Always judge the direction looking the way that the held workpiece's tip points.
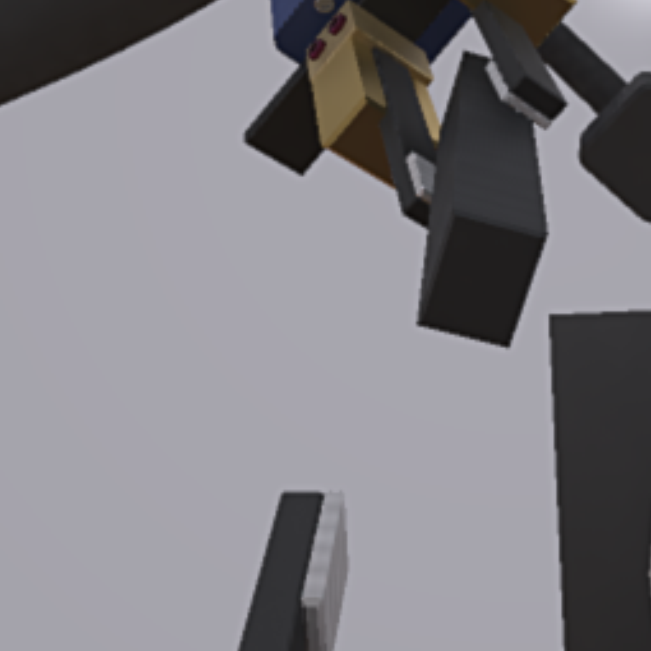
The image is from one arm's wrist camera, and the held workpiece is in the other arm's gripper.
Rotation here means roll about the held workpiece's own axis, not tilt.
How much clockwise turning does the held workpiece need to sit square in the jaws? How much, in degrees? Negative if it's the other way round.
-23
